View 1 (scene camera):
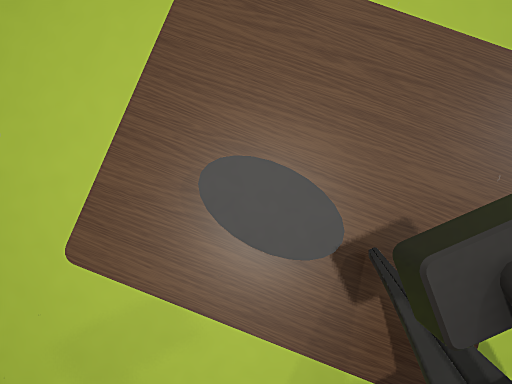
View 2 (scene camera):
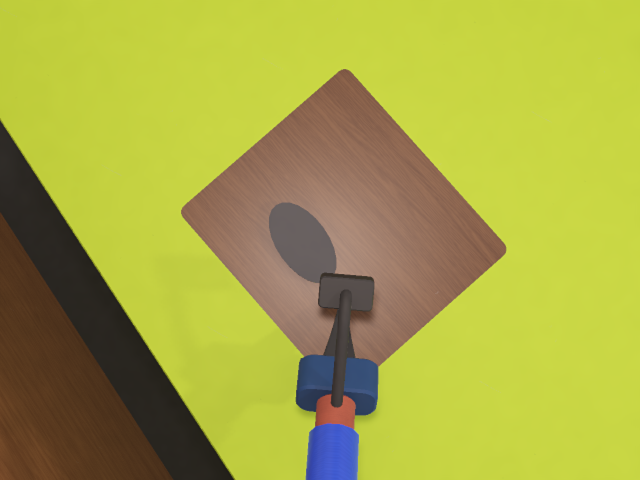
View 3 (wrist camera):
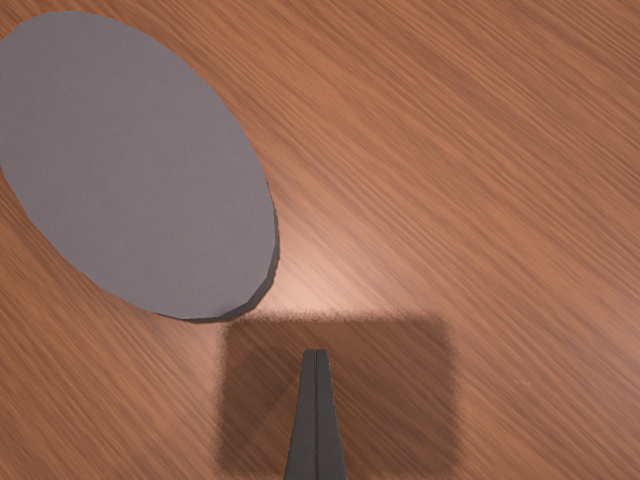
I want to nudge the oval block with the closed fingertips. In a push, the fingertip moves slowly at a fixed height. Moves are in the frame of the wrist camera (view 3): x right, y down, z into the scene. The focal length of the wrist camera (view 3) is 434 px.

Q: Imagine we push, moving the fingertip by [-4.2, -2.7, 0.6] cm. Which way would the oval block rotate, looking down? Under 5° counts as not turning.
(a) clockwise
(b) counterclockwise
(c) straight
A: a

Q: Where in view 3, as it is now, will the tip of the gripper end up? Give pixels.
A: [176, 260]

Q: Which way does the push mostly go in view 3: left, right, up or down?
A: left

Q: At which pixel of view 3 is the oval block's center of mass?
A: [134, 161]

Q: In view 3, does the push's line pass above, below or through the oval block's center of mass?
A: Below it
